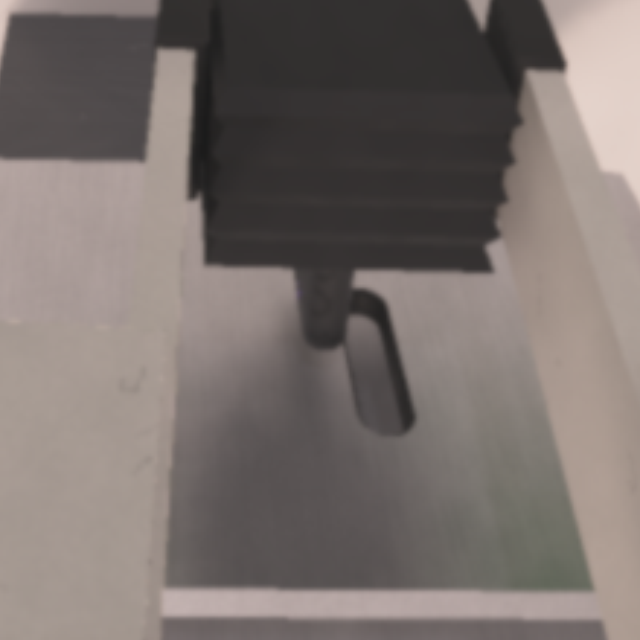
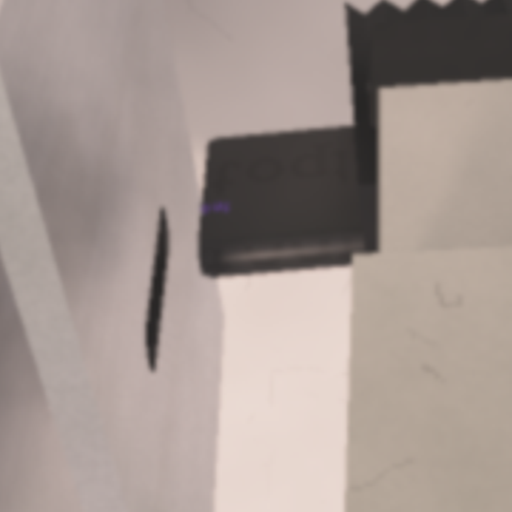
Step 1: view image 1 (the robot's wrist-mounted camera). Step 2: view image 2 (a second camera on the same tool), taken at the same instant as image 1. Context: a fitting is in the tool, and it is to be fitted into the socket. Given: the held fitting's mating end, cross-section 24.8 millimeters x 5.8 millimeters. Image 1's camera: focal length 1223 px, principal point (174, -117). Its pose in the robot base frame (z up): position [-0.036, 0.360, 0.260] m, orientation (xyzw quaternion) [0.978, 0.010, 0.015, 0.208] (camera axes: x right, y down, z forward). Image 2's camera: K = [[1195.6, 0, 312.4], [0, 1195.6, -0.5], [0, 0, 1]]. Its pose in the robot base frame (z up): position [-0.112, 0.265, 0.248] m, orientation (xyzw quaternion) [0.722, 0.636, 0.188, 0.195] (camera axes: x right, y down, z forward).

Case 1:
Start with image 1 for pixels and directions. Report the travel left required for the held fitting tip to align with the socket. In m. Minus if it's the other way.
-0.0091
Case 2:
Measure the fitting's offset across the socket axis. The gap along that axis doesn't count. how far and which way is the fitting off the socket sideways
9.1 mm left
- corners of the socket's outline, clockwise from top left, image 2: (162, 203), (169, 236), (153, 376), (144, 340)
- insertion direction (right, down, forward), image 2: [-0.99, 0.10, 0.03]
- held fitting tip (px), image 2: (205, 204)
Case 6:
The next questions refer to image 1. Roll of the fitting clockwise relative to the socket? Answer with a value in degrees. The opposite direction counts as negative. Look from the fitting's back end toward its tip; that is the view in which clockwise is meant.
+1
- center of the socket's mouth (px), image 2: (158, 284)
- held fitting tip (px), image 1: (315, 286)
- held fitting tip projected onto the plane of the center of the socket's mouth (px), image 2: (151, 209)
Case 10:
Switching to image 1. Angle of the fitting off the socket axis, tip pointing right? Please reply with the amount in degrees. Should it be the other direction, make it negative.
0
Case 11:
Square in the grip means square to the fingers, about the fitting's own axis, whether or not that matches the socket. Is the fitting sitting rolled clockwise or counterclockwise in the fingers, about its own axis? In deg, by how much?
counterclockwise, 3°
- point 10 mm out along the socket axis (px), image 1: (381, 300)
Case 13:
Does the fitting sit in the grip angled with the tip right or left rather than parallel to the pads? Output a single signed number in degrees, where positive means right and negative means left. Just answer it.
0
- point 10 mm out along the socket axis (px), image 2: (234, 277)
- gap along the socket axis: 0.0071 m
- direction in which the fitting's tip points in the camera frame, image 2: [-0.99, 0.10, 0.04]
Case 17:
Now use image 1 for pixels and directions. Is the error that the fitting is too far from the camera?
Yes
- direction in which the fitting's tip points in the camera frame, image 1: [-0.04, 0.91, 0.41]
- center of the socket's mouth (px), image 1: (373, 356)
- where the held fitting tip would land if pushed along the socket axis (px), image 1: (310, 325)
